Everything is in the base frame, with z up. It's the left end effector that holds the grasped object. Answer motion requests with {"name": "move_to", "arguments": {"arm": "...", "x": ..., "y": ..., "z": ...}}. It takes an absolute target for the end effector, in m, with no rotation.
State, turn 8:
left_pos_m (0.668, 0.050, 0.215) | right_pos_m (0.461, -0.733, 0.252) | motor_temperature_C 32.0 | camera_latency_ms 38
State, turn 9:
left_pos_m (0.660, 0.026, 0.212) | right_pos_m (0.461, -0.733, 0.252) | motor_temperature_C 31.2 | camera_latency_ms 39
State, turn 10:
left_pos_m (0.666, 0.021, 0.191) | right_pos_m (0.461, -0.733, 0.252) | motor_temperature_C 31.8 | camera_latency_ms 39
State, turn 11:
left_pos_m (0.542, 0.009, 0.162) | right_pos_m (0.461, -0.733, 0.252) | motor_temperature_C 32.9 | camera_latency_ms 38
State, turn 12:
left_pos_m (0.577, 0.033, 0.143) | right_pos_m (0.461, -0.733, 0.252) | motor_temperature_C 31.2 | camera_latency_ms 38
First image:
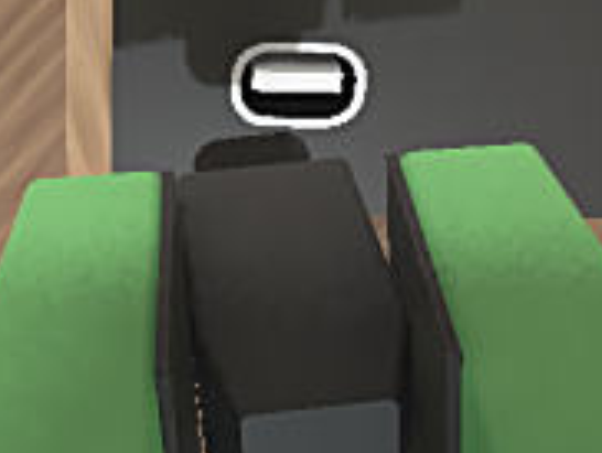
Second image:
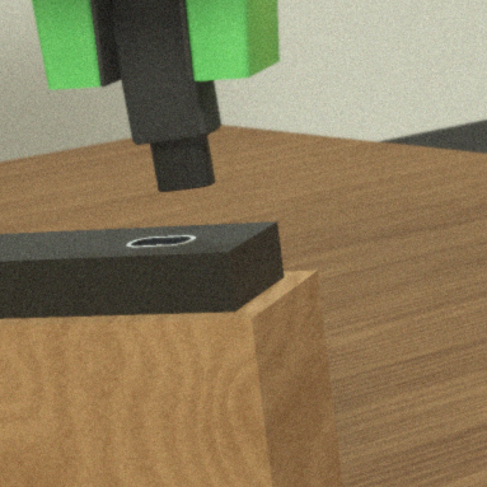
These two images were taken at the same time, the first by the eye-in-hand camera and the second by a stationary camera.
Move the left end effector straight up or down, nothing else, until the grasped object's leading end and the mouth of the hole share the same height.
{"name": "move_to", "arguments": {"arm": "left", "x": 0.577, "y": 0.033, "z": 0.134}}

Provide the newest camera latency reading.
38 ms

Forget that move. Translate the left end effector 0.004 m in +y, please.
{"name": "move_to", "arguments": {"arm": "left", "x": 0.577, "y": 0.037, "z": 0.143}}
